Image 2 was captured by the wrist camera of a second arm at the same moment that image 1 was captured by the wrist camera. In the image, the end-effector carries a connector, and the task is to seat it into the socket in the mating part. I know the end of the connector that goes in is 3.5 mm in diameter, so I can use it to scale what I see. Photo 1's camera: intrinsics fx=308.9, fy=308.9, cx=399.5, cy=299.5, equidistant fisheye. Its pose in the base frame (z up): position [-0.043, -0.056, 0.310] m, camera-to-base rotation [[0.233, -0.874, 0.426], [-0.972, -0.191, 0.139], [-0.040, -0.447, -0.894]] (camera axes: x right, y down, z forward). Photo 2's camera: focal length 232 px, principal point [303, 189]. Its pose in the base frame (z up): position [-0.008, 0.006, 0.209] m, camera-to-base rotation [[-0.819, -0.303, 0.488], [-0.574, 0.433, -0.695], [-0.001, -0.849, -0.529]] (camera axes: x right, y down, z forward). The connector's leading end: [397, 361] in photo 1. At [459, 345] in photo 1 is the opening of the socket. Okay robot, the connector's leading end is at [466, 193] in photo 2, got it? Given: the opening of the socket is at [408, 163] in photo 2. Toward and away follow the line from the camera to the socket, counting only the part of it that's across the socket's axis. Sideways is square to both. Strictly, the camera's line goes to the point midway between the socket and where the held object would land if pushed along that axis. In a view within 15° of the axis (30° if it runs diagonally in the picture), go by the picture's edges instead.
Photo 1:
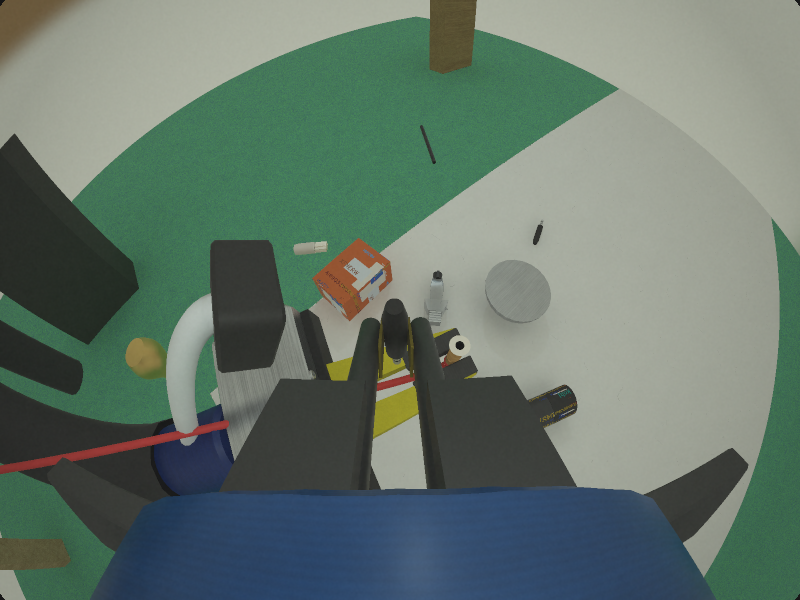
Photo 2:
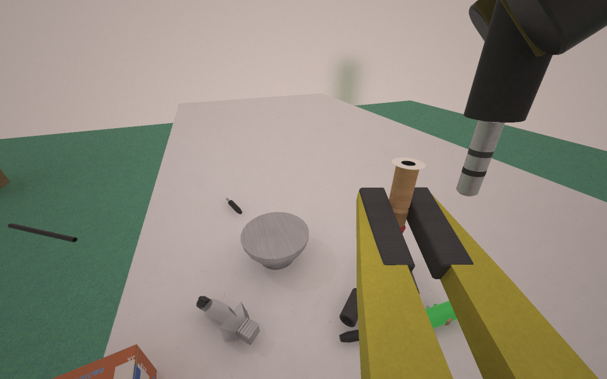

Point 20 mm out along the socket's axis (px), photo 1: [469, 328]
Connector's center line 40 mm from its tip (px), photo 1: [394, 318]
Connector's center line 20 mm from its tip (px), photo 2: [507, 74]
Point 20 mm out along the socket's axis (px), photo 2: [424, 94]
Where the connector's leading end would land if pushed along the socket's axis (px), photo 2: [455, 219]
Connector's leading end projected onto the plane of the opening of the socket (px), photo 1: [397, 365]

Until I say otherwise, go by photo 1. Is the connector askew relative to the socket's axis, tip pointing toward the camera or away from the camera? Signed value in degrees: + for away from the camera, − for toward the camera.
-1

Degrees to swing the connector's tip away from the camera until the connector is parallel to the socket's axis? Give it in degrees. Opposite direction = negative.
1

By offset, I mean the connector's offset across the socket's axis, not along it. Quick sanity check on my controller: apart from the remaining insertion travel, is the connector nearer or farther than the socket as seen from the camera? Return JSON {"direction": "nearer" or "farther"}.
{"direction": "nearer"}

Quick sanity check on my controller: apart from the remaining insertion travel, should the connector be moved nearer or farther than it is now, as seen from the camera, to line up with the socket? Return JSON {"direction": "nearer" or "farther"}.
{"direction": "farther"}

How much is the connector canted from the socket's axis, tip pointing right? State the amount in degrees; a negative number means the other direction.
1

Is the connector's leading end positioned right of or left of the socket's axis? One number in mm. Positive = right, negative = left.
-24

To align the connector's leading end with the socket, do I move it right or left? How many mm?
Right, 24 mm

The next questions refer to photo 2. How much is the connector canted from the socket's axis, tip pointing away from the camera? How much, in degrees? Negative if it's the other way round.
1
